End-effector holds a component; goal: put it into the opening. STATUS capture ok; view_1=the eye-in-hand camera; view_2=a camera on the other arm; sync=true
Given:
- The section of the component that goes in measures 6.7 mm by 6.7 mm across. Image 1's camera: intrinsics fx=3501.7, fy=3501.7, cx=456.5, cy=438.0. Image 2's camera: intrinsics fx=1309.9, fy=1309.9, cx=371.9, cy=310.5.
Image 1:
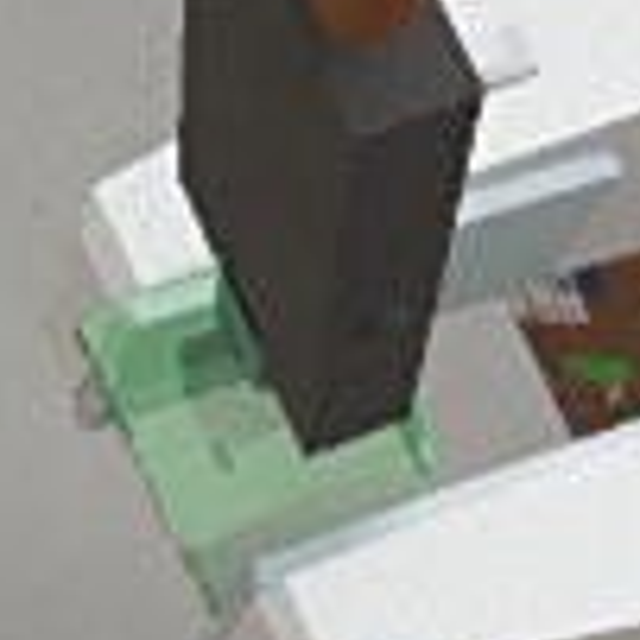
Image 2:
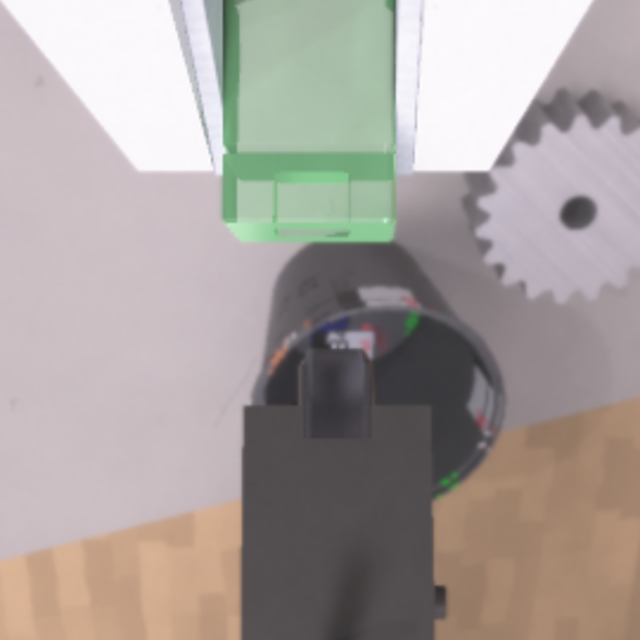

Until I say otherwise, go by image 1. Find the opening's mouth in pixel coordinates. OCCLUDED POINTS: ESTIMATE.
(248, 377)

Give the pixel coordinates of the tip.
(287, 333)

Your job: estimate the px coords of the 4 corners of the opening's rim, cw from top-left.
(165, 351), (278, 297), (331, 404), (217, 458)

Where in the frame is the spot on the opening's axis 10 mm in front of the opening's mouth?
(229, 323)

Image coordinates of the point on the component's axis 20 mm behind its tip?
(306, 183)

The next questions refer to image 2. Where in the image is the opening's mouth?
(312, 233)

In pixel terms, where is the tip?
(336, 353)

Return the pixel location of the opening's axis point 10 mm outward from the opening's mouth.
(311, 338)

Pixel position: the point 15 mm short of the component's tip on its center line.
(337, 517)

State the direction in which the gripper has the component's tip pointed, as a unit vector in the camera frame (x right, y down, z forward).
[-0.01, -0.98, 0.21]

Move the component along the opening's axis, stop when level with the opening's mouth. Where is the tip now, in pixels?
(337, 229)

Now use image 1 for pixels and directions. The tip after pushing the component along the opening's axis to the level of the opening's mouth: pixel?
(306, 395)

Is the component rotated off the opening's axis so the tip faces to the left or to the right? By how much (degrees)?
left, 8 deg

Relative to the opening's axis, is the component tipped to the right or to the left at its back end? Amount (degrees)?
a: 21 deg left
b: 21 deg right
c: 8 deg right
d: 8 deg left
c

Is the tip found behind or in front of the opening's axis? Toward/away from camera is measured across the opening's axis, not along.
in front

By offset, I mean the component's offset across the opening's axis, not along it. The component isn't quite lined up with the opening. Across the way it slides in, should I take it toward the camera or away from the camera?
away

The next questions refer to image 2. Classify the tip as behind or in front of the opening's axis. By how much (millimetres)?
in front, 2.6 mm

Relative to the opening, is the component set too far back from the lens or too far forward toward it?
Too far forward toward the lens, 2.6 mm.
